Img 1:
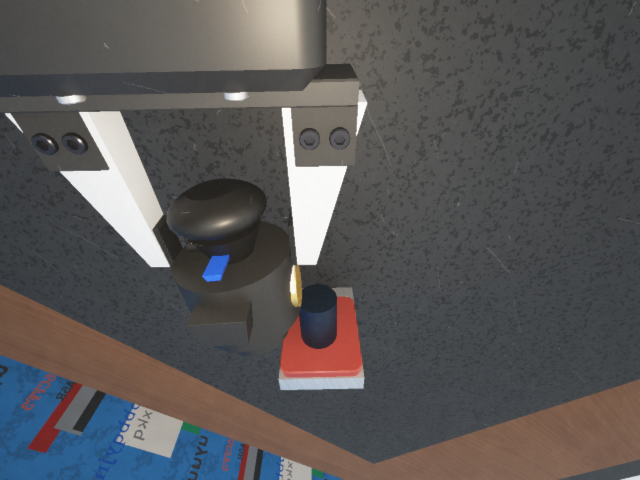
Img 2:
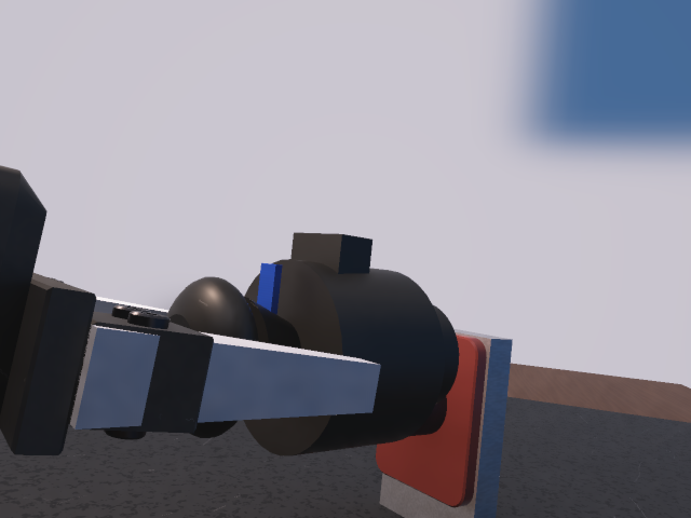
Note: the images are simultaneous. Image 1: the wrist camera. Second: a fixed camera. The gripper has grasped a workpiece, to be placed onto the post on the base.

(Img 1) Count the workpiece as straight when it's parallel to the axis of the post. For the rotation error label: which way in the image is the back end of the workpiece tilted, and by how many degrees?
Left, 4°
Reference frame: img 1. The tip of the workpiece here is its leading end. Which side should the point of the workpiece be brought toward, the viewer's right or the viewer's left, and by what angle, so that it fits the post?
The viewer's left, 4°
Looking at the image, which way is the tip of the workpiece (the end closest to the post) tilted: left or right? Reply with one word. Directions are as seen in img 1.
right
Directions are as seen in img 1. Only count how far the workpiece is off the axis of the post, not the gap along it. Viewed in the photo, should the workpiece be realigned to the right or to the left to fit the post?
Right
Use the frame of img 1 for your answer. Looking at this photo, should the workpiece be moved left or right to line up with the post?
It should be moved right.
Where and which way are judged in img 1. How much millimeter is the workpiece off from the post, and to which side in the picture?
31.0 mm to the left
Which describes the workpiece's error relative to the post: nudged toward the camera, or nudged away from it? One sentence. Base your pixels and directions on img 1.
It's nudged toward the camera.
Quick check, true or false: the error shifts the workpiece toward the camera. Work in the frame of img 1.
True
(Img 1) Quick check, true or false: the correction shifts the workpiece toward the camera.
False
